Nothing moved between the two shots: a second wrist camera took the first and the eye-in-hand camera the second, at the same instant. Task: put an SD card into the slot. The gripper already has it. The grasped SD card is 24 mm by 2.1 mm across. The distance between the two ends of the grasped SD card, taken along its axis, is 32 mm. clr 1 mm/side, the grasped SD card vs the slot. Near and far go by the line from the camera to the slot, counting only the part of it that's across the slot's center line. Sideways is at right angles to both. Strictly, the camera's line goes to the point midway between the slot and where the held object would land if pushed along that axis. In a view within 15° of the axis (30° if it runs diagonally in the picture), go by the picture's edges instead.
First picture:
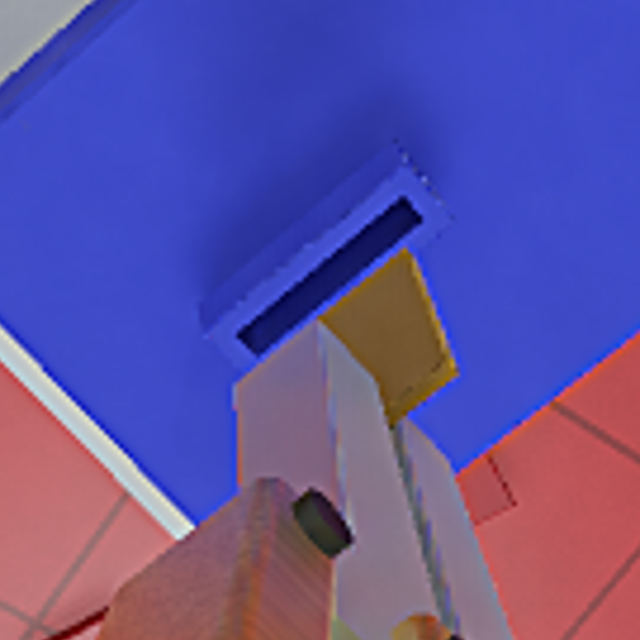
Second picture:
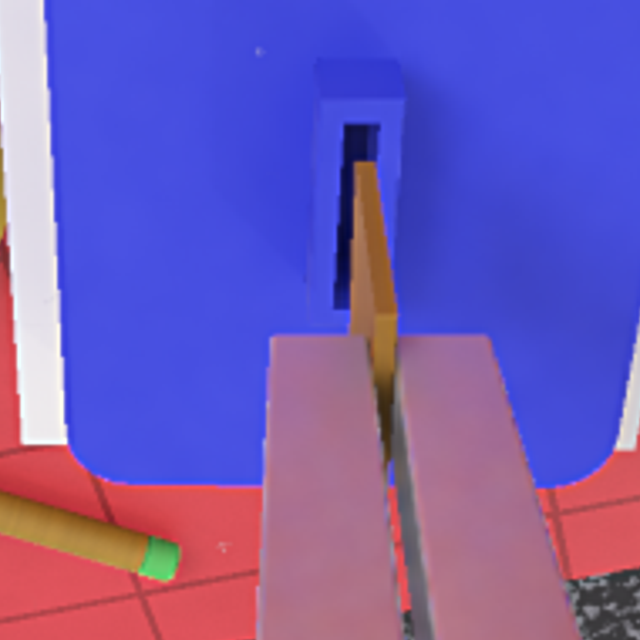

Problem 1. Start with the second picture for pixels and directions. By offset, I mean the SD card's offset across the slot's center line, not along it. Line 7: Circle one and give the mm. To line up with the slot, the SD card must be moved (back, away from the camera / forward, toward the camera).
Back, away from the camera, 2.0 mm

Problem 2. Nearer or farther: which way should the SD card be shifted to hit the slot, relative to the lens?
Farther

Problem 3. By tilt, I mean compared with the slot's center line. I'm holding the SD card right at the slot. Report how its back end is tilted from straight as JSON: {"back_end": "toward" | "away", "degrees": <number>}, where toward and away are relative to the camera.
{"back_end": "toward", "degrees": 4}
